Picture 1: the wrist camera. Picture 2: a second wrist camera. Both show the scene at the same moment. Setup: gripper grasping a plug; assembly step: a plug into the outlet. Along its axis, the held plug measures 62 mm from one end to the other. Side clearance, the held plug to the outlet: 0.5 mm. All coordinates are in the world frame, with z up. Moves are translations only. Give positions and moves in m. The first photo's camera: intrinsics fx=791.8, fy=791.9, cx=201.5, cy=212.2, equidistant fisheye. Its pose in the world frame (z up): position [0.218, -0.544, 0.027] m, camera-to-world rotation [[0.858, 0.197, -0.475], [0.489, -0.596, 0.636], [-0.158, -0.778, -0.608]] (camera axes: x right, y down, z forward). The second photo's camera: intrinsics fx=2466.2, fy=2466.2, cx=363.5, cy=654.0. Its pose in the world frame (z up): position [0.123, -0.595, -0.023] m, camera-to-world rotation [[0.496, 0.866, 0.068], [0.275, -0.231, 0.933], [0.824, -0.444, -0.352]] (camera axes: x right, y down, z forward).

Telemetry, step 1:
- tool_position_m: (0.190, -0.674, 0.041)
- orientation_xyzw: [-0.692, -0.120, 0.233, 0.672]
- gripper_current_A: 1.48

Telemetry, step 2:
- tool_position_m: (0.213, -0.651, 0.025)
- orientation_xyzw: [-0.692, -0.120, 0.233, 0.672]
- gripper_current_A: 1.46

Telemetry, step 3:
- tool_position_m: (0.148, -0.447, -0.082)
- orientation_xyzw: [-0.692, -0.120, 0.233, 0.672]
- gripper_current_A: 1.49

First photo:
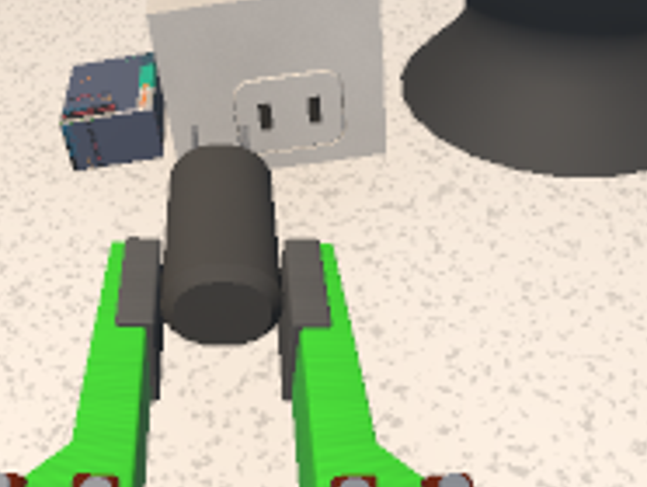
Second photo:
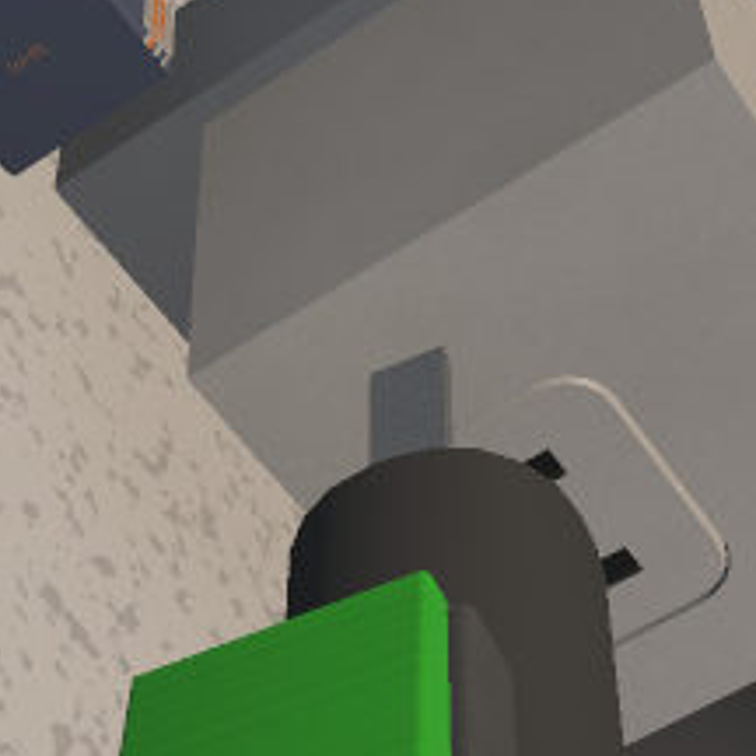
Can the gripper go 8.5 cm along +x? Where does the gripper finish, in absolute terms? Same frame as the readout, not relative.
(0.233, -0.447, -0.082)
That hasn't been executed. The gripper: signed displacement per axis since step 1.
(-0.042, 0.227, -0.123)
